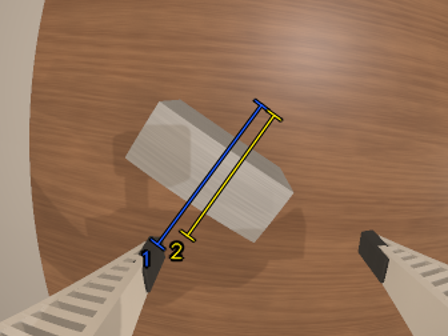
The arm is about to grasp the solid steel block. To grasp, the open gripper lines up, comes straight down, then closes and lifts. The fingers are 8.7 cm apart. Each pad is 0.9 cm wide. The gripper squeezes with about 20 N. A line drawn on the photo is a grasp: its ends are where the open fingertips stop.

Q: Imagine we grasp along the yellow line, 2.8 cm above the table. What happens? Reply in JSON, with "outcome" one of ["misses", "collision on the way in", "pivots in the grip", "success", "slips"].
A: {"outcome": "success"}
